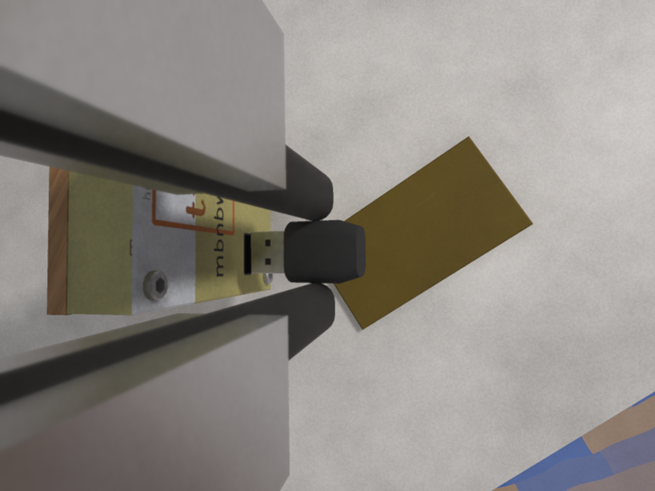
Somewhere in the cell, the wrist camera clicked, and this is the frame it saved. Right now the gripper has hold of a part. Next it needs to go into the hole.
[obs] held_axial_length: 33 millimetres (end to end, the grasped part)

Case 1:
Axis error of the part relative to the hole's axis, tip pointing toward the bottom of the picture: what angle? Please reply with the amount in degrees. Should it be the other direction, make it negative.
0
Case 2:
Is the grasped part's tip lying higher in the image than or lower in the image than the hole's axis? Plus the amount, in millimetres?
0 mm
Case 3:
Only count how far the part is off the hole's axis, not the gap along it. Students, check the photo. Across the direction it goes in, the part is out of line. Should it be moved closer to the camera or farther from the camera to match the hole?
Farther
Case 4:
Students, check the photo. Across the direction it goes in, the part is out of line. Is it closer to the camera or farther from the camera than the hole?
Closer
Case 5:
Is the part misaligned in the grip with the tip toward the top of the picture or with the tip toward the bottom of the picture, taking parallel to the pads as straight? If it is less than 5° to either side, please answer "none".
none
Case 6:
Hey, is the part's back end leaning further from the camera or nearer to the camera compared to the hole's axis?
Nearer
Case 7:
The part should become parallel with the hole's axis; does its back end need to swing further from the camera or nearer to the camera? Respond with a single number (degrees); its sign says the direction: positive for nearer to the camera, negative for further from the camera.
-10
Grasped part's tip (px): [255, 252]
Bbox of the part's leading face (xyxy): [250, 231, 259, 273]
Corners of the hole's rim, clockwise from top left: [244, 234], [250, 235], [250, 273], [244, 273]
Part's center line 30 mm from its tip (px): [351, 251]
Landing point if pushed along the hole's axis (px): [234, 252]
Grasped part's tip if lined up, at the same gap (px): [267, 253]
